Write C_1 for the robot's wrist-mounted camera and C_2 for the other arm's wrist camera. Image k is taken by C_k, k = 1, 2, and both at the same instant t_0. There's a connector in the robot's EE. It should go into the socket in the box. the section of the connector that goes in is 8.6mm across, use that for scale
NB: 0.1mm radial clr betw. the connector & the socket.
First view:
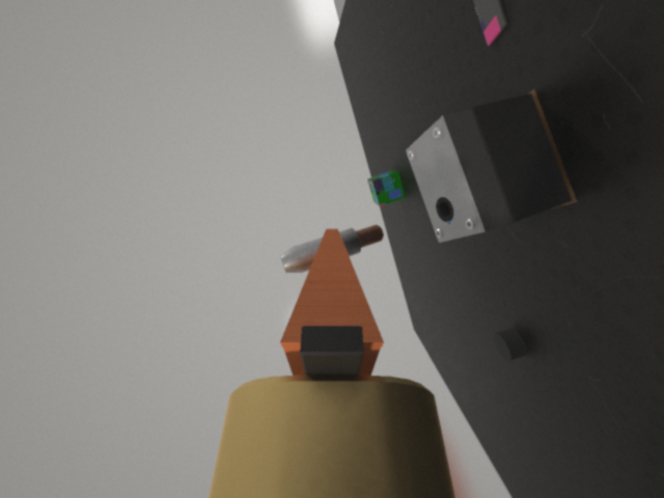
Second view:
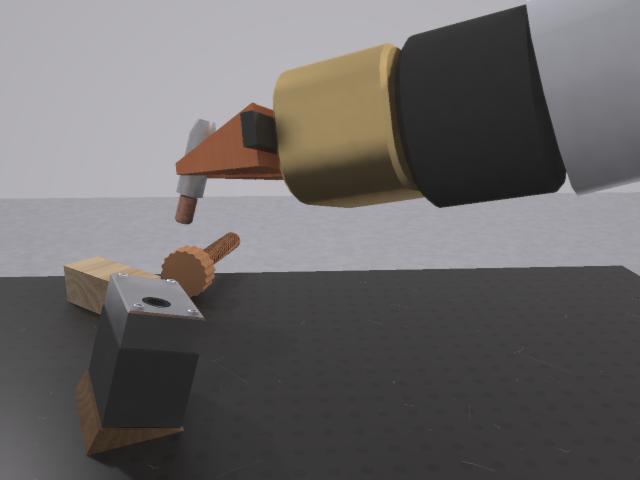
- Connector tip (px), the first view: x=380, y=232
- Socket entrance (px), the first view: x=444, y=209
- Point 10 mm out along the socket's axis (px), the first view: x=429, y=214
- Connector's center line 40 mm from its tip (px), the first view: x=303, y=257
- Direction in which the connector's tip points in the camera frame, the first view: [0.92, -0.31, 0.25]
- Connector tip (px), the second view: x=182, y=222
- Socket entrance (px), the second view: x=156, y=302
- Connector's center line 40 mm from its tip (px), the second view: x=201, y=141
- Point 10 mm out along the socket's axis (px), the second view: x=161, y=282
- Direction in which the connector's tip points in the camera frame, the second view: [-0.26, 0.96, 0.14]
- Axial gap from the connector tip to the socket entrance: 41 mm
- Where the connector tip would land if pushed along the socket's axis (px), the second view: x=164, y=303
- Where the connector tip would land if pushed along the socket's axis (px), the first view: x=449, y=209
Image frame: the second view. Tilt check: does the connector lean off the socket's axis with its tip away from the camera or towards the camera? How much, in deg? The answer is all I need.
0 degrees
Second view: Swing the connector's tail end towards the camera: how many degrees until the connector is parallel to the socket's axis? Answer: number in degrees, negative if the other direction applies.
0
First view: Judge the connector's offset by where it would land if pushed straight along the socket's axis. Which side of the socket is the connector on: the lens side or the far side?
the lens side
